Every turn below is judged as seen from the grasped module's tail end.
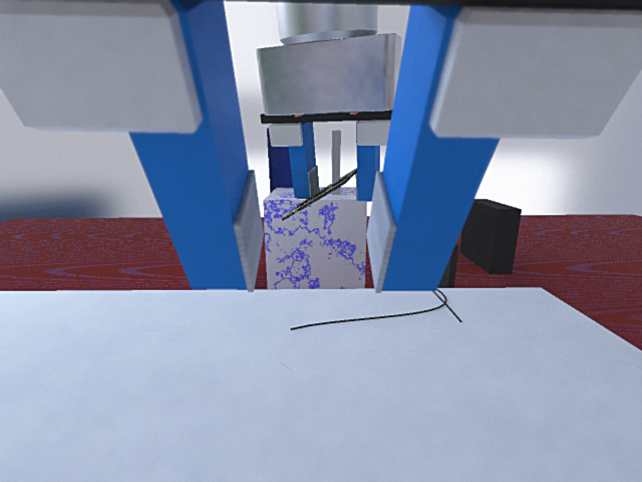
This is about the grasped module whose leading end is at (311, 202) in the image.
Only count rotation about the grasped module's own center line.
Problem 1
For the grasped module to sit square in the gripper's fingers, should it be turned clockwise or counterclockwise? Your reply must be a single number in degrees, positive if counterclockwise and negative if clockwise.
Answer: 31
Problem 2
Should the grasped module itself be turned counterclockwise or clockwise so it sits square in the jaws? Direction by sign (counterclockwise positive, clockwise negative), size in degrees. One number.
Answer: 31
